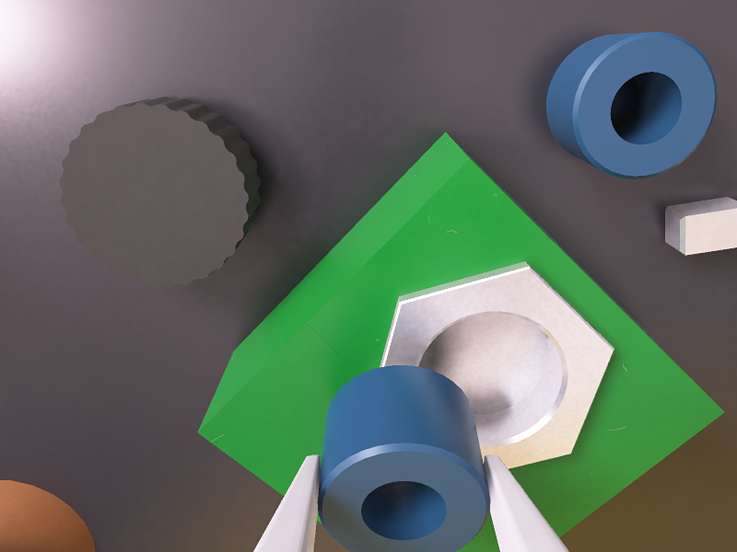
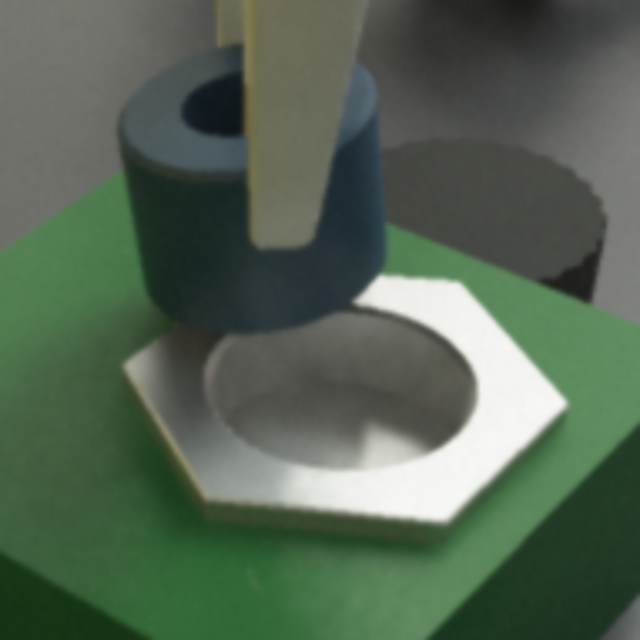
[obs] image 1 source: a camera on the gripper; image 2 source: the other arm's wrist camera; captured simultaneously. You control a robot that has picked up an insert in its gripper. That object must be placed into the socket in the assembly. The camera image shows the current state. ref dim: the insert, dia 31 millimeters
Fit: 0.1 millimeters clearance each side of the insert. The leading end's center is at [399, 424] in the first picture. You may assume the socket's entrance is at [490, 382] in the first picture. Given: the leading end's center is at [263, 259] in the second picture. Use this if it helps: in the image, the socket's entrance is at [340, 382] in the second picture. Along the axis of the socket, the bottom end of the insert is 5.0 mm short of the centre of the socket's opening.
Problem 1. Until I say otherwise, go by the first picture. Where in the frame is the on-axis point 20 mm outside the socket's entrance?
[509, 437]

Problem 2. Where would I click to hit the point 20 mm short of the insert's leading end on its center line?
[403, 500]

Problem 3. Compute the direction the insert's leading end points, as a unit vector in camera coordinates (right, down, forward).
[0.01, -0.48, 0.88]

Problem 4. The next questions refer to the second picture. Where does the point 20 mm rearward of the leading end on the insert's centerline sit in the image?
[246, 120]

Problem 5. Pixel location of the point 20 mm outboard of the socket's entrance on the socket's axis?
[353, 242]

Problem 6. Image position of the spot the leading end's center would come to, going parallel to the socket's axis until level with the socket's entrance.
[261, 292]

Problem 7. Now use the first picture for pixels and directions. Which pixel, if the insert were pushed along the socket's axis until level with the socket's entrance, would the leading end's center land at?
[398, 411]

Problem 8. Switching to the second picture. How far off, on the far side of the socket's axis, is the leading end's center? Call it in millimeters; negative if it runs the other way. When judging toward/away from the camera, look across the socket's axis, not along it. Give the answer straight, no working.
17.7

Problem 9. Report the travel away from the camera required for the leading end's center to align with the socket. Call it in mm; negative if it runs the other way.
-17.7

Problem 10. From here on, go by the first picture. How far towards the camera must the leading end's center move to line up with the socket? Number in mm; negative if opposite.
2.7

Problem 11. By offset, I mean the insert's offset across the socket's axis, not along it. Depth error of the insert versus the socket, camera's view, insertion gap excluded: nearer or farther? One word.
farther

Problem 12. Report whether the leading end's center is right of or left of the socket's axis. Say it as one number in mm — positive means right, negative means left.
-20.4
